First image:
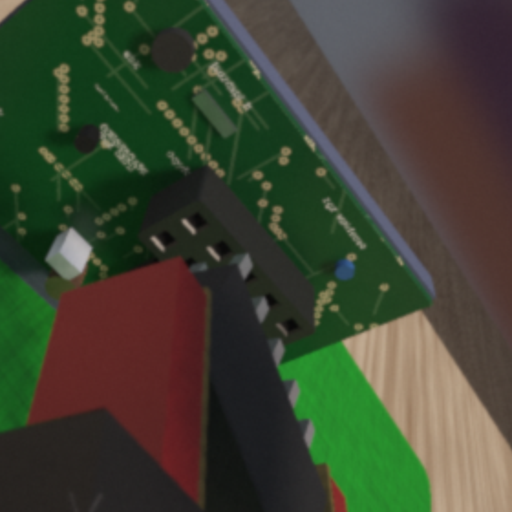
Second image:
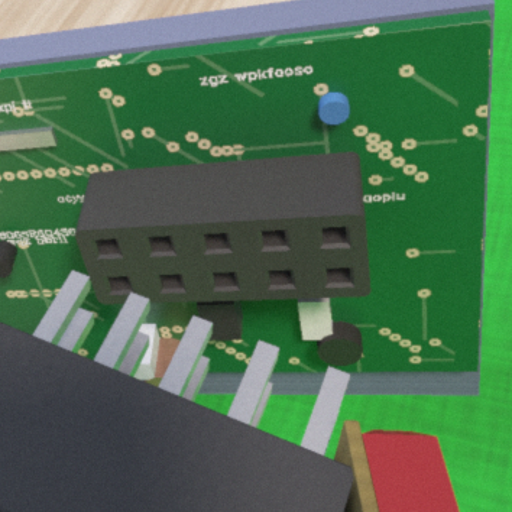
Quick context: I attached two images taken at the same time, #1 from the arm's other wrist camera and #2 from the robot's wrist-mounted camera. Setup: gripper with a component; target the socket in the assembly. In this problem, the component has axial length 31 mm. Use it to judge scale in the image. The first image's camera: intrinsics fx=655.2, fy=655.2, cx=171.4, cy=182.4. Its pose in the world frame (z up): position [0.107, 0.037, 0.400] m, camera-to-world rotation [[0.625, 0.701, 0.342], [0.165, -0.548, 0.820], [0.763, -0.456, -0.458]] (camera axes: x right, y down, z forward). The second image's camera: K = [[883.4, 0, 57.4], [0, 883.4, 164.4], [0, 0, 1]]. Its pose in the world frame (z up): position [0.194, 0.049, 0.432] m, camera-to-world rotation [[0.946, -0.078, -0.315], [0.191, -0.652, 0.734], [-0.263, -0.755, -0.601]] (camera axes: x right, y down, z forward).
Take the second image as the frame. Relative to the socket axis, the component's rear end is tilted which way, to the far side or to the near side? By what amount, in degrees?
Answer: far side, 5.9 deg
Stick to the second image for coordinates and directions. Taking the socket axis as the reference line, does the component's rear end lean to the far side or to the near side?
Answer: far side
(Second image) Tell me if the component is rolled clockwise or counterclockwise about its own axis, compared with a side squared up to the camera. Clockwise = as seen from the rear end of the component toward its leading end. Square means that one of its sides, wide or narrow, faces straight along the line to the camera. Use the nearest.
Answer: counterclockwise
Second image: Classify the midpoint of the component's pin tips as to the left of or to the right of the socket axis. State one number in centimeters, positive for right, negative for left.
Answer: -0.2
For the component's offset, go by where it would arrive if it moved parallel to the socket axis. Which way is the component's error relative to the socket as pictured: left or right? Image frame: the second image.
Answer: Left
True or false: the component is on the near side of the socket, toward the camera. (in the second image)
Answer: True
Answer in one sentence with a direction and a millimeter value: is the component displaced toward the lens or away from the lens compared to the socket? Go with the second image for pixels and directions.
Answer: It is displaced 8 mm toward the lens.
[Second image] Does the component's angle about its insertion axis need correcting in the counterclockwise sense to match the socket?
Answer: Yes.
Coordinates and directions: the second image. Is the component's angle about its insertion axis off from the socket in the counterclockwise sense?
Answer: No.
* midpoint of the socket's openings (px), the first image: (228, 284)
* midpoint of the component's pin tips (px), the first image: (254, 348)
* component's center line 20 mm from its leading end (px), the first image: (217, 422)
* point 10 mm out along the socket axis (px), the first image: (223, 320)
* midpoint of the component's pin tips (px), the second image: (201, 343)
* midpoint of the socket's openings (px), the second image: (220, 263)
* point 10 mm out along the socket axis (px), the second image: (216, 317)
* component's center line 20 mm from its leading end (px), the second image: (133, 488)
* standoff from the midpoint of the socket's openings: 2.1 cm
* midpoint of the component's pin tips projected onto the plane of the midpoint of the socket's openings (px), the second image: (211, 224)
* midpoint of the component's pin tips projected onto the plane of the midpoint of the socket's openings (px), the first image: (260, 269)
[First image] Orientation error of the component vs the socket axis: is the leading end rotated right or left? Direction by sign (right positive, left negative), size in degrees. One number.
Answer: 13.1
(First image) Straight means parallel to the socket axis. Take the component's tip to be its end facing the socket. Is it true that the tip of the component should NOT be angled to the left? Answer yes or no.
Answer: no
